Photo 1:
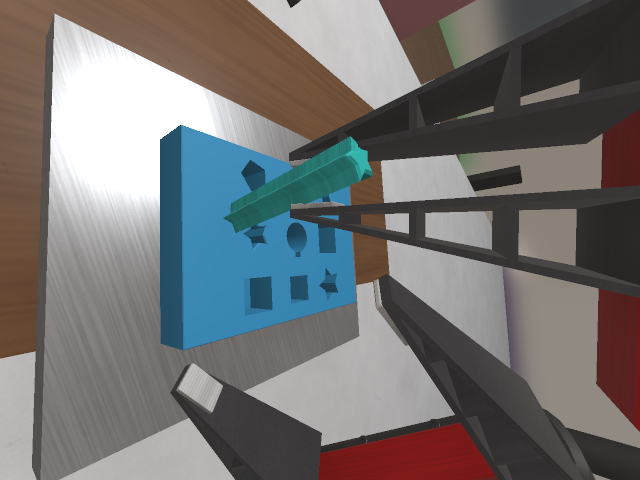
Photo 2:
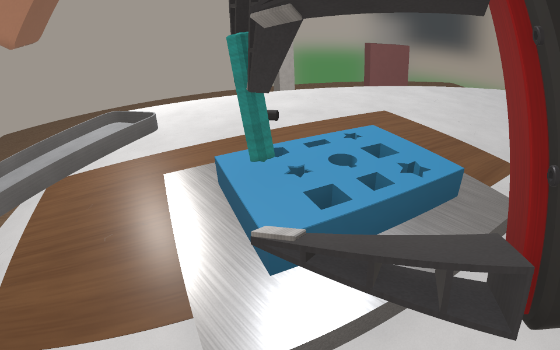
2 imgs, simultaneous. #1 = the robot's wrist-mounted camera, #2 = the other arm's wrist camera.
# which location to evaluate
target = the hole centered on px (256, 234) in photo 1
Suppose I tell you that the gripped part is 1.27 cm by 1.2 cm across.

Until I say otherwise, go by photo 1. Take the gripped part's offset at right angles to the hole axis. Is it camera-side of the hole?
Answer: Yes.
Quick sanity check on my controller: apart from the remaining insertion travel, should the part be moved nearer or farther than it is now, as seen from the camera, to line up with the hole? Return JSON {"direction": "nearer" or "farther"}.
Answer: {"direction": "farther"}
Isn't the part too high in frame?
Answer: Yes
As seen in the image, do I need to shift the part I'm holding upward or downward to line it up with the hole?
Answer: downward
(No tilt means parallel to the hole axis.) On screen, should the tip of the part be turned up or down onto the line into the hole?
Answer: up
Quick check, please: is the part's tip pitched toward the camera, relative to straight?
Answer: No
